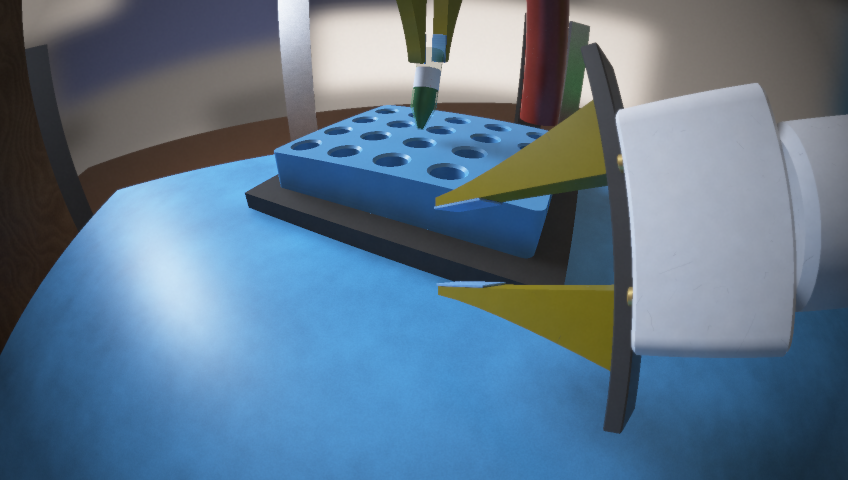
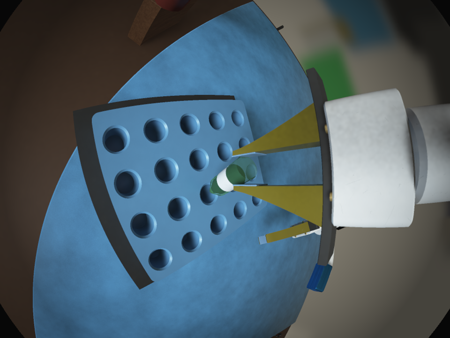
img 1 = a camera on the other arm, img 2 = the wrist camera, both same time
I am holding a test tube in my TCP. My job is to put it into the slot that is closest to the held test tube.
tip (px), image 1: (420, 129)
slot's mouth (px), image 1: (419, 142)
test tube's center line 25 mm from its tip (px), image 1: (424, 97)
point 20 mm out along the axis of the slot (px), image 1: (419, 117)
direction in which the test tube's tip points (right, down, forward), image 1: [-0.13, 0.96, 0.26]
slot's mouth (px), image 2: (209, 194)
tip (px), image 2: (211, 191)
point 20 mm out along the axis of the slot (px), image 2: (220, 195)
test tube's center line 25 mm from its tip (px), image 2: (222, 183)
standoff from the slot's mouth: 8.9 mm
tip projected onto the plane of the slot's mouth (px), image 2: (206, 190)
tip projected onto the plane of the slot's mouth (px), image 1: (420, 140)
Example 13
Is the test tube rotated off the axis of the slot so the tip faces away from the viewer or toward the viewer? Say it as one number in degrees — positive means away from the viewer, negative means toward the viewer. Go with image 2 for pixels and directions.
13
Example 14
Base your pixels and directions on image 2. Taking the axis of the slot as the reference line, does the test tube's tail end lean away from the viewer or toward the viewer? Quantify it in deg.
13 degrees toward
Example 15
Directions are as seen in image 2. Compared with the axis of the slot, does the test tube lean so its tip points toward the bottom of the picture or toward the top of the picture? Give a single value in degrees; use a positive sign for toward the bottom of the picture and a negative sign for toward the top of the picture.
18
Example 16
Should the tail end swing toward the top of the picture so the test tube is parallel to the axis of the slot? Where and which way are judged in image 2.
no
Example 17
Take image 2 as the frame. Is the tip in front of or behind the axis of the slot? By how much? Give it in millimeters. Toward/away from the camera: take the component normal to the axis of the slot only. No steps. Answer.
3.8 mm in front
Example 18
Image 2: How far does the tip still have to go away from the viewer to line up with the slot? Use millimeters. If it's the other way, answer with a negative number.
3.8
